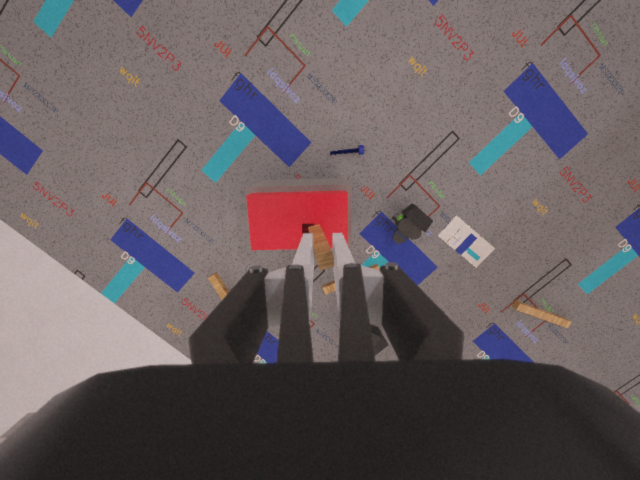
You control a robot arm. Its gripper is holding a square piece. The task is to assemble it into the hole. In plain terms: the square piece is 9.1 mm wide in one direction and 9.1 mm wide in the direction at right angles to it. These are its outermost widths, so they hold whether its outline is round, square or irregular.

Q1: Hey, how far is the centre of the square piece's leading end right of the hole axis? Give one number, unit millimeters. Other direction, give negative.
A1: 5.2
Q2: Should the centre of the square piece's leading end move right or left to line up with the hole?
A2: left
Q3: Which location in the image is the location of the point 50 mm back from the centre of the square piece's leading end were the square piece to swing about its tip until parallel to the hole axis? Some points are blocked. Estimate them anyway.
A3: (313, 251)
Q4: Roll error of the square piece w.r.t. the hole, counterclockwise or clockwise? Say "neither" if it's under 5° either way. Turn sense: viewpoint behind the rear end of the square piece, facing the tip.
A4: counterclockwise
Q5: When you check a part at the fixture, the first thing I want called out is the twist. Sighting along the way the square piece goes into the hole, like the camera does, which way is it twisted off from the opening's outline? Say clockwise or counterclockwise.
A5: counterclockwise
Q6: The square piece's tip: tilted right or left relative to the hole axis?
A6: left
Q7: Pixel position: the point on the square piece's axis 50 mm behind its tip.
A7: (321, 250)
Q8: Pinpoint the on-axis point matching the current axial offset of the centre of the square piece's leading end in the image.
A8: (308, 229)
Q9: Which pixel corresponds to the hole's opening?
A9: (308, 229)
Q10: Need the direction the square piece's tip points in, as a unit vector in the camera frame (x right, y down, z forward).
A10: [-0.09, -0.25, 0.96]
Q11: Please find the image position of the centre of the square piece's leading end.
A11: (315, 231)
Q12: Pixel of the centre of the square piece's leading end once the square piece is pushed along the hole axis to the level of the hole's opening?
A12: (315, 230)
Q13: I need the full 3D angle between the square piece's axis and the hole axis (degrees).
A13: 6°
